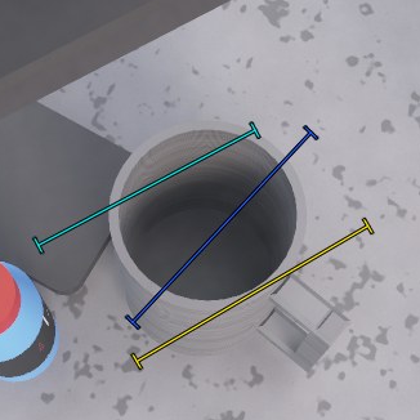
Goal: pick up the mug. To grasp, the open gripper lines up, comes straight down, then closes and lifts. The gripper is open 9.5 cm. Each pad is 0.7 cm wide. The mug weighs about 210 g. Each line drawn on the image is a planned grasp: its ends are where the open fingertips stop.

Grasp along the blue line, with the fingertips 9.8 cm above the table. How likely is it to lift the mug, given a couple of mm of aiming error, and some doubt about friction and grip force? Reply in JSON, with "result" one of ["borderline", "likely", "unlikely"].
{"result": "likely"}
